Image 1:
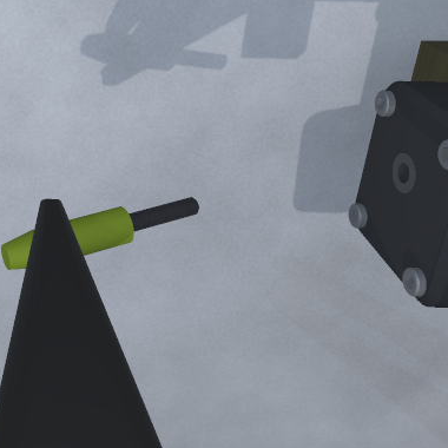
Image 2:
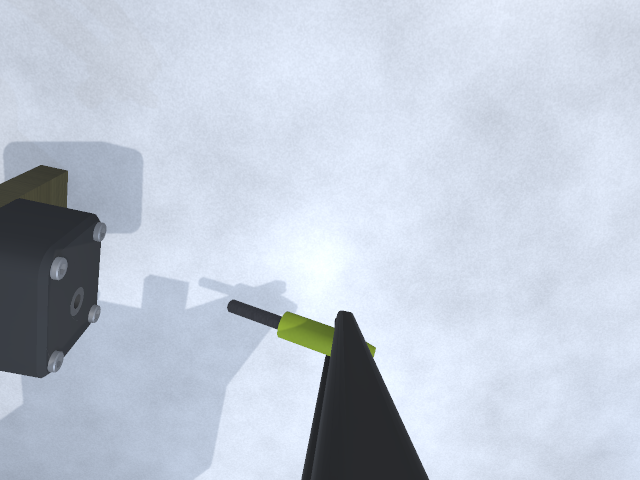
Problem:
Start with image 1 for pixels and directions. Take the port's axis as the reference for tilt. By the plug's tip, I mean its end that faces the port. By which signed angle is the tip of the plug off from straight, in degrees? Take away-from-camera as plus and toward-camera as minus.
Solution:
+17°
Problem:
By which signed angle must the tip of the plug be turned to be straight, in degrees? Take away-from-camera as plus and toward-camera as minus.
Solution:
-17°
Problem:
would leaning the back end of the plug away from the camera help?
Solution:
yes
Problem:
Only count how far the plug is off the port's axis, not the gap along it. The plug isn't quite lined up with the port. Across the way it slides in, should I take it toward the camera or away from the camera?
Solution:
toward
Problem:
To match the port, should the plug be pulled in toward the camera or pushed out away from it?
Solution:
Pulled in
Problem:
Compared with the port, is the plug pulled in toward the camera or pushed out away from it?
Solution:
Pushed out
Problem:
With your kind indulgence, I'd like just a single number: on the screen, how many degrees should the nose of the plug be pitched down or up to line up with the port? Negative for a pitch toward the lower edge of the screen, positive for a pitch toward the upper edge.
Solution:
-14°
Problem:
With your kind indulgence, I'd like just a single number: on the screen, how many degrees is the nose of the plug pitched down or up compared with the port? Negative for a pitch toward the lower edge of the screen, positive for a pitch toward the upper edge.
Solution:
+14°
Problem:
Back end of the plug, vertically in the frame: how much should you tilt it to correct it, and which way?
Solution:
14°, up
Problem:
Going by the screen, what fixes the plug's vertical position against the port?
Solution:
Bring it higher
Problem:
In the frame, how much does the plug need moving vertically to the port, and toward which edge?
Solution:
7.8 mm, toward the top edge
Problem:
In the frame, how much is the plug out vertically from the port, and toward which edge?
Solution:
7.8 mm, toward the bottom edge
